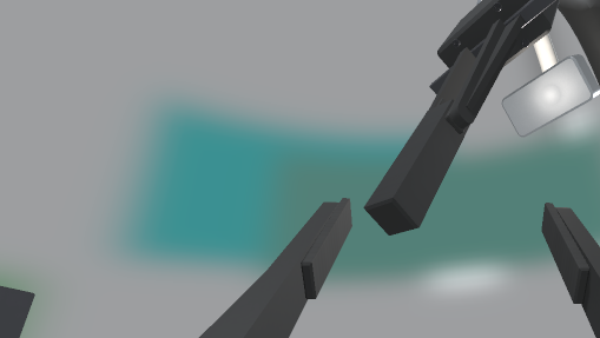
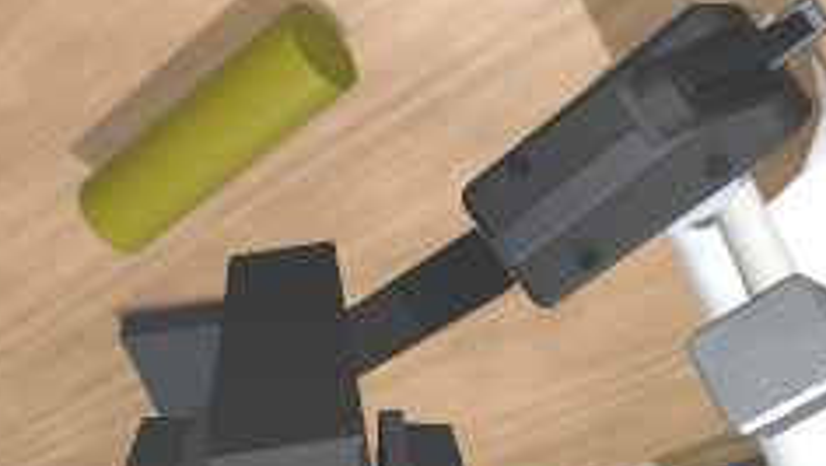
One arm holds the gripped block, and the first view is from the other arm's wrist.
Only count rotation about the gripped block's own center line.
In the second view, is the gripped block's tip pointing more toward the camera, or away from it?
away
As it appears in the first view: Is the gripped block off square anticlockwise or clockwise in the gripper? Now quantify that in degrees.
10 degrees clockwise
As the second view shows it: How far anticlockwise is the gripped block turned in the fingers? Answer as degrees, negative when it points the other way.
10
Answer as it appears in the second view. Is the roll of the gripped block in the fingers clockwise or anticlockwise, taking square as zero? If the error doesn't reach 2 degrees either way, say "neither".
anticlockwise
